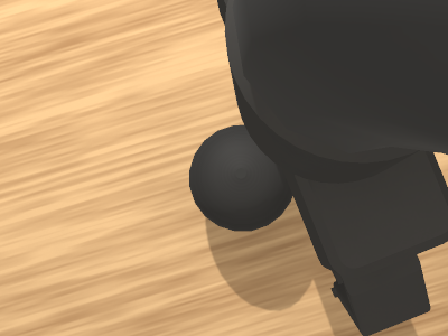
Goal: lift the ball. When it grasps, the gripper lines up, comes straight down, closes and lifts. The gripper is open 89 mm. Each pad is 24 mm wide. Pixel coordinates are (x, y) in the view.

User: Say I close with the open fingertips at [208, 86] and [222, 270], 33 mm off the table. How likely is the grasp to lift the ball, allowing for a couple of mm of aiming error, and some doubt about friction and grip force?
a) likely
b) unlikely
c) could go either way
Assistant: c
